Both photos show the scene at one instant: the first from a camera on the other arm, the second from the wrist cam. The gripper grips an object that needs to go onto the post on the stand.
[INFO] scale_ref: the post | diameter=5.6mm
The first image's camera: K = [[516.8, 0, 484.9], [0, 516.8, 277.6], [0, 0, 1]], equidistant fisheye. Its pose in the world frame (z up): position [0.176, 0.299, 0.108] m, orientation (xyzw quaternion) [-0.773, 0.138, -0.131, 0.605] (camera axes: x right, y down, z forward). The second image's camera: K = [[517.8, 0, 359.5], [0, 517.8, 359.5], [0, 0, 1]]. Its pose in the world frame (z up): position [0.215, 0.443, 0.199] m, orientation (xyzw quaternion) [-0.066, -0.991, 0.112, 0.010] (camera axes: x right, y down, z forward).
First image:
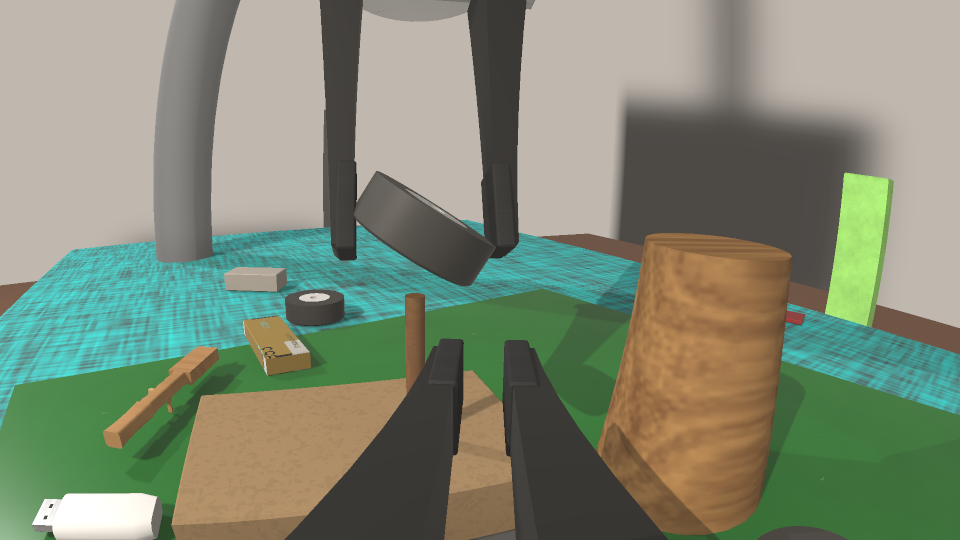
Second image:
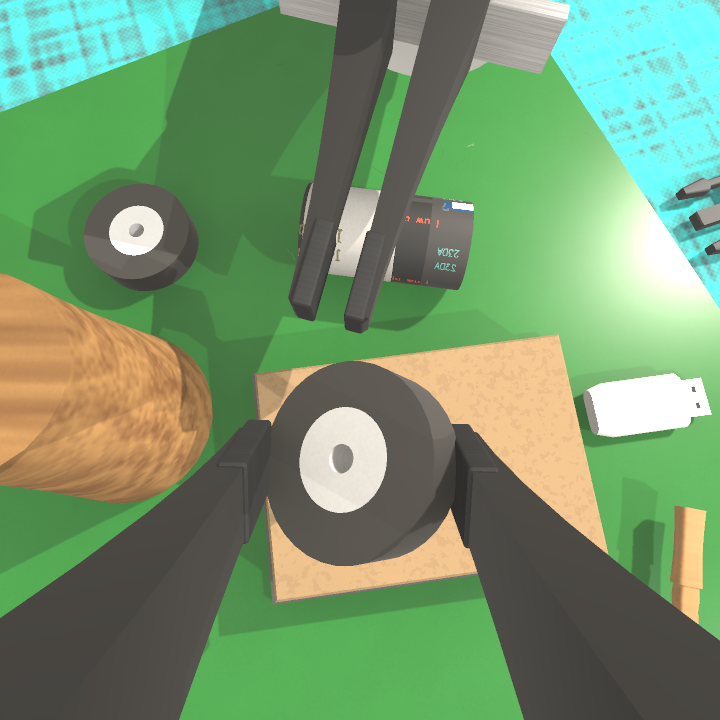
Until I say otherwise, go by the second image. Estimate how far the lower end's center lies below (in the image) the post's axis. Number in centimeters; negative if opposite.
0.64
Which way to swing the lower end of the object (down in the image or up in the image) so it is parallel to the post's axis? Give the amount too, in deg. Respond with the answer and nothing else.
Up, 2 degrees
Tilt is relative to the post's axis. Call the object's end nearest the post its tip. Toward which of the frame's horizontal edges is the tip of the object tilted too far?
Toward the bottom edge
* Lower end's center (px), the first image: (411, 248)
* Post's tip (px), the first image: (415, 295)
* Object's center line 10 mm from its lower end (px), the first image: (429, 219)
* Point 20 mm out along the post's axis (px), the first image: (415, 224)
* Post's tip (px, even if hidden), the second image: (371, 438)
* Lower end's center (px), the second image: (374, 463)
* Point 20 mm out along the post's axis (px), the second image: (373, 431)
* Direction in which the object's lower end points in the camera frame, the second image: [0.52, 0.23, 0.82]
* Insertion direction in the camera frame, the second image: [0.00, 0.22, 0.97]
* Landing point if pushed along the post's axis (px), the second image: (373, 464)
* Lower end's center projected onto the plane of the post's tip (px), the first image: (410, 289)
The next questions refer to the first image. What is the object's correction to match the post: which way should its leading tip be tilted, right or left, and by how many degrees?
Right, 32 degrees
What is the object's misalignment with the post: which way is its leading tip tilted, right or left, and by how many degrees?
Left, 32 degrees
